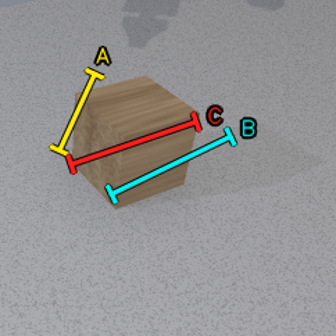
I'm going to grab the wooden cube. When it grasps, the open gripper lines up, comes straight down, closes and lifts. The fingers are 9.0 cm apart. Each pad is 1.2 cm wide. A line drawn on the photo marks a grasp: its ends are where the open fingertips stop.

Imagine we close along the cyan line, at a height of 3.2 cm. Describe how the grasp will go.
The fingers miss it, and close on air.
